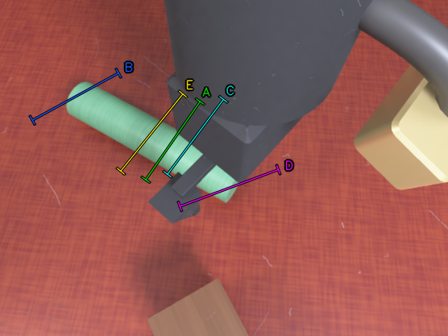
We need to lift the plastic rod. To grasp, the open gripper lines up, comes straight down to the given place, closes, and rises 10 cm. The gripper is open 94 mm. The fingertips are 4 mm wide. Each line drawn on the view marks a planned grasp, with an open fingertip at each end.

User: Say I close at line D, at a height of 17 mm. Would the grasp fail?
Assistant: Yes
